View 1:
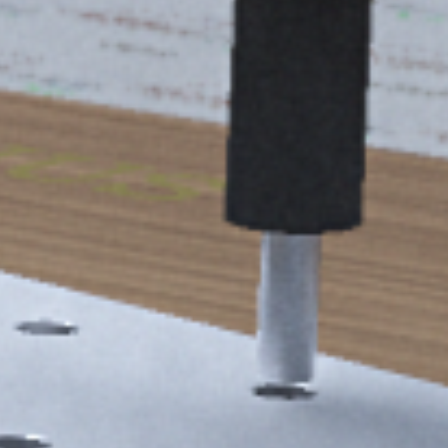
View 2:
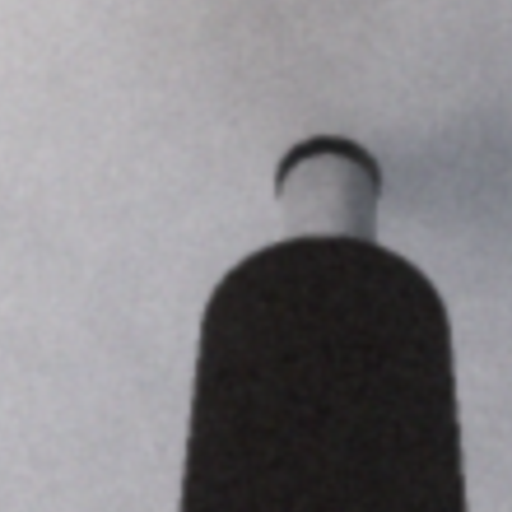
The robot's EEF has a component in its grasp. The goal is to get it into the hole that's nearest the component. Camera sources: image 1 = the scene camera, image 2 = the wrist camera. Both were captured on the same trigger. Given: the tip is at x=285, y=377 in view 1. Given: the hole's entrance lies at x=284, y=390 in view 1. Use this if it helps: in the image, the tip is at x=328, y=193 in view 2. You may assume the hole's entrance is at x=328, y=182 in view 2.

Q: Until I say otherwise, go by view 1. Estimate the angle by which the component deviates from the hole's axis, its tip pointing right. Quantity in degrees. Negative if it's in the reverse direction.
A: 0

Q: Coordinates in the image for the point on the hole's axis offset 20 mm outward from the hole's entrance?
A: x=295, y=167

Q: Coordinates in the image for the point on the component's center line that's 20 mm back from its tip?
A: x=296, y=153

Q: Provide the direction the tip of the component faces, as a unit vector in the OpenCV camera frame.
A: [-0.05, 1.00, 0.03]

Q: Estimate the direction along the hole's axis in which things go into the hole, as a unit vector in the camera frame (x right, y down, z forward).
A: [-0.05, 1.00, 0.03]

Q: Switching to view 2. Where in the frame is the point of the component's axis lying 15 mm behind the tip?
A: x=325, y=352

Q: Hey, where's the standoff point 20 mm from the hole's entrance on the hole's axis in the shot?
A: x=324, y=400

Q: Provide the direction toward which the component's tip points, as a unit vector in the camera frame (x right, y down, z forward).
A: [-0.04, -0.48, 0.87]

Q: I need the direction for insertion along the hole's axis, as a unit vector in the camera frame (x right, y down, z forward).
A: [-0.04, -0.48, 0.87]

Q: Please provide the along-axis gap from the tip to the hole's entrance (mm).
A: 1

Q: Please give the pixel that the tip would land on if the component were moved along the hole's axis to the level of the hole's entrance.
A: x=328, y=182

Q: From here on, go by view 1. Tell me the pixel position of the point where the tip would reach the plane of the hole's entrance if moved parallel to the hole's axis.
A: x=284, y=390
